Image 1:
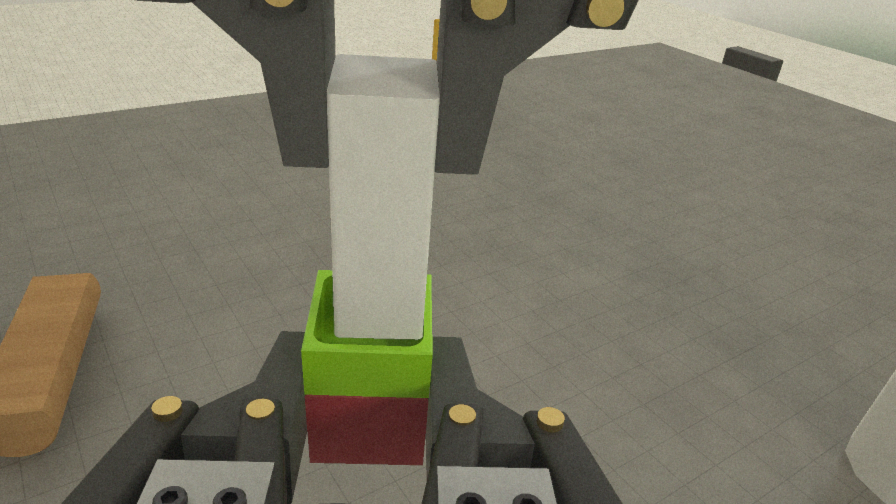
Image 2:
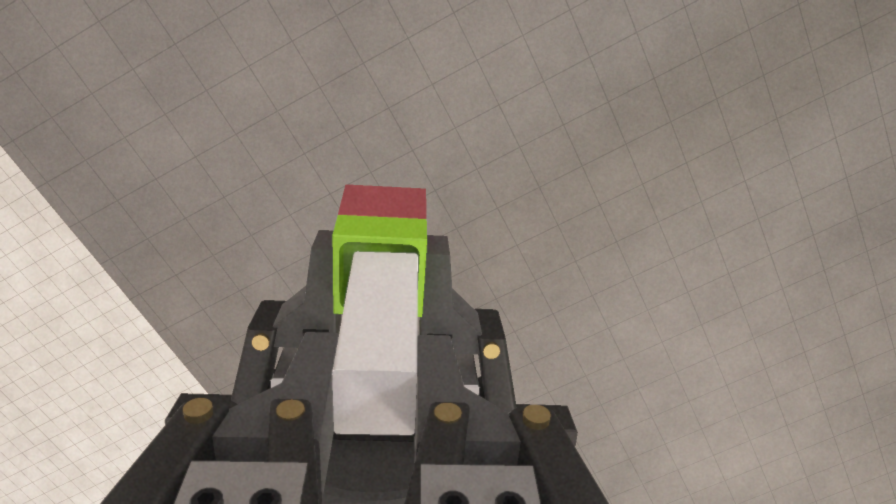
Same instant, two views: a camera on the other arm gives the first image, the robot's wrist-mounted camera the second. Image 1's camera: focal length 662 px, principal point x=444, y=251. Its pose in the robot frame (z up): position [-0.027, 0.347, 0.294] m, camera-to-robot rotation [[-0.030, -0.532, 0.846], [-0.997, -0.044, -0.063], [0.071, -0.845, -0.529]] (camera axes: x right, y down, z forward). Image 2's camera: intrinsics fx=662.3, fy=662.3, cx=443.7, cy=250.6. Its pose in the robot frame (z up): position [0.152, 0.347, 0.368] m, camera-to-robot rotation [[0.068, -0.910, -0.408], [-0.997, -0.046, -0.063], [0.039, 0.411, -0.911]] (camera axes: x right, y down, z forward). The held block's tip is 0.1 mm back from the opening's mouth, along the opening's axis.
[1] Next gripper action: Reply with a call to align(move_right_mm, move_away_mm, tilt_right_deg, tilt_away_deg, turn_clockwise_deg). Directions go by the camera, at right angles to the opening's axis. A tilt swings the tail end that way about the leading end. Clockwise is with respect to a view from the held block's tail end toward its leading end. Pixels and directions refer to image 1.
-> align(-1.7, 0.5, 0, 0, 1)

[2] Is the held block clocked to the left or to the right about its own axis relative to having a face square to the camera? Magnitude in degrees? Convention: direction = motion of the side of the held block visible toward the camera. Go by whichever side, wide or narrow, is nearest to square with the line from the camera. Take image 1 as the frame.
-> 1° left

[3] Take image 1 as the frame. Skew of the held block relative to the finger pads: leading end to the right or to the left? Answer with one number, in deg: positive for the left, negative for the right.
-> 0

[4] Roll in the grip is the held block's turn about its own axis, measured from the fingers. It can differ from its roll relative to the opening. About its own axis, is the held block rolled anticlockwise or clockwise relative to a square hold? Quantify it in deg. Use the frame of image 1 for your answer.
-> 0°

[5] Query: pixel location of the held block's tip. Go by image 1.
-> x=380, y=309

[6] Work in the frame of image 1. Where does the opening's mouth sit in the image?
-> x=371, y=308

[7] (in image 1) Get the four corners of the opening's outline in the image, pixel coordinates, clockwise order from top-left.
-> x=324, y=273, x=423, y=277, x=423, y=347, x=311, y=343

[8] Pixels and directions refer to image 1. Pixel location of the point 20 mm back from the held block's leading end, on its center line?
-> x=382, y=222

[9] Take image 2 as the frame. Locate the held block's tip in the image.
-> x=385, y=280

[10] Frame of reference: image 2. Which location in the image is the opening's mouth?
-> x=378, y=278

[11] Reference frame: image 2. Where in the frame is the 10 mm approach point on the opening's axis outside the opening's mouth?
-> x=376, y=299

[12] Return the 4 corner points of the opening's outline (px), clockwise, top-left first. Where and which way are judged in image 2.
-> x=338, y=241, x=420, y=245, x=416, y=312, x=339, y=309

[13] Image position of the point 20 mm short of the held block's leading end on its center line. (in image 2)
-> x=381, y=324

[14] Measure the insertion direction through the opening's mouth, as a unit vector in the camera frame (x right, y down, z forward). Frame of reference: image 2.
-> [-0.03, -0.47, 0.88]

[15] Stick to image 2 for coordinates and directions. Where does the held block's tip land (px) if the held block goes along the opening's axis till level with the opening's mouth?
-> x=385, y=279

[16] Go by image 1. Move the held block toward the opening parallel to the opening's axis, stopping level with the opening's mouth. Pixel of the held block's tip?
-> x=380, y=309

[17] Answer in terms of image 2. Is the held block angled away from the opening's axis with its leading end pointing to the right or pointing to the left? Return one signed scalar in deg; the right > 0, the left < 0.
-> 0

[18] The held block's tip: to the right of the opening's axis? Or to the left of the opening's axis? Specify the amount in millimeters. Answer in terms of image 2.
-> 1.7 mm right

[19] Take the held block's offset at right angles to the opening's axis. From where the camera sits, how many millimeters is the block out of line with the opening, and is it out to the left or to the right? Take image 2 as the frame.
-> 1.7 mm, to the right

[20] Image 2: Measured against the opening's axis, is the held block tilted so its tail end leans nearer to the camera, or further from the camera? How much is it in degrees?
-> 0°
